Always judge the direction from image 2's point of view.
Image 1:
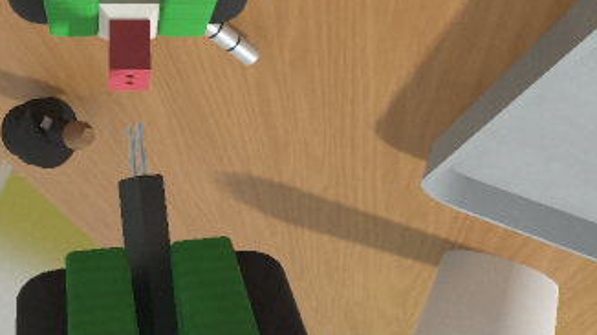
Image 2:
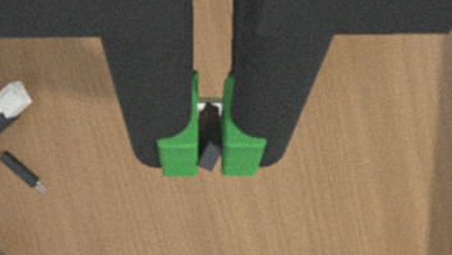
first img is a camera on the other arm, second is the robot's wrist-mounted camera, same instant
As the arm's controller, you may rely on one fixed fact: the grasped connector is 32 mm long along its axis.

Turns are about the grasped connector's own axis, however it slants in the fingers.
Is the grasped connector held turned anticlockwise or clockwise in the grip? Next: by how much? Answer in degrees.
Clockwise, 25 degrees
